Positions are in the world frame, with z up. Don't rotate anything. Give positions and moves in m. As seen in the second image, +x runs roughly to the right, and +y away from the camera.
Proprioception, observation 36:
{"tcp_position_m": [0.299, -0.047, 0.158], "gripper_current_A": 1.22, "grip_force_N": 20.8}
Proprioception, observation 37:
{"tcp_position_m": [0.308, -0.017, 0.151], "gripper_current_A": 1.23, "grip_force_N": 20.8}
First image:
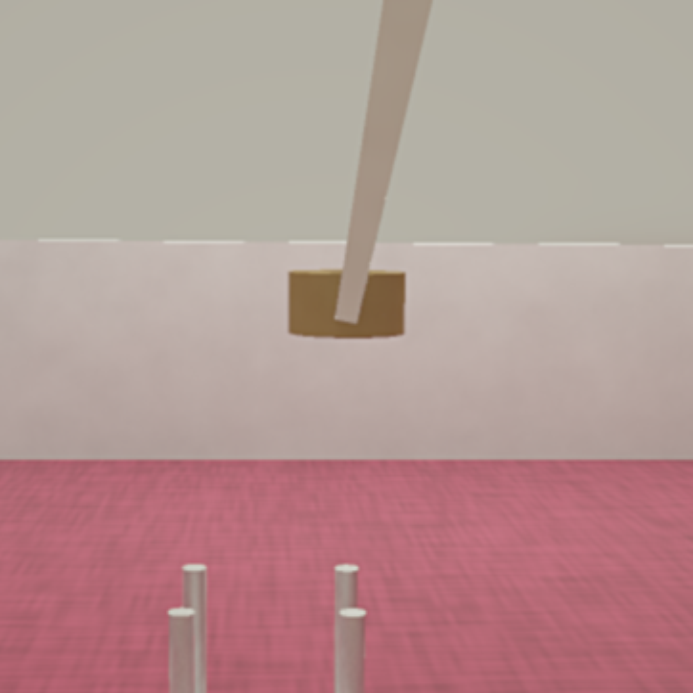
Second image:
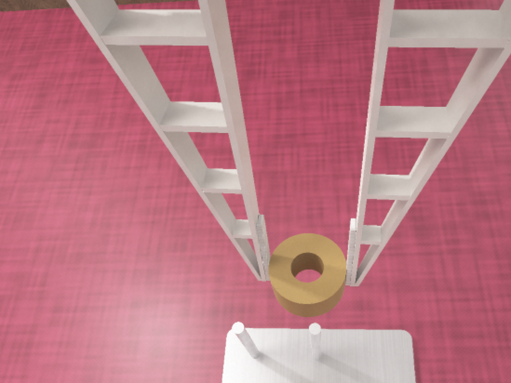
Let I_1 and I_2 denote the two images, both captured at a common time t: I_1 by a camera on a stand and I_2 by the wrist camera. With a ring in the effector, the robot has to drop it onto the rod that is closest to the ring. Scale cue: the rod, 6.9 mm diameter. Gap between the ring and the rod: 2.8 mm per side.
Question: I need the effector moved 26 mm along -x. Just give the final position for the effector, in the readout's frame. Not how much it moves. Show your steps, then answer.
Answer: Now at [0.308, -0.017, 0.151]
Move by [-0.026, 0.000, 0.000]
x: 0.308 - 0.026 = 0.282
y: -0.017 + 0.000 = -0.017
z: 0.151 + 0.000 = 0.151
So: [0.282, -0.017, 0.151]

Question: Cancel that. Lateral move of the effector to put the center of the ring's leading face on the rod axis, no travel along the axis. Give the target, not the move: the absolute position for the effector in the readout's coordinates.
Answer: [0.309, -0.015, 0.151]

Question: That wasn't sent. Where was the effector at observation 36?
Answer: [0.299, -0.047, 0.158]
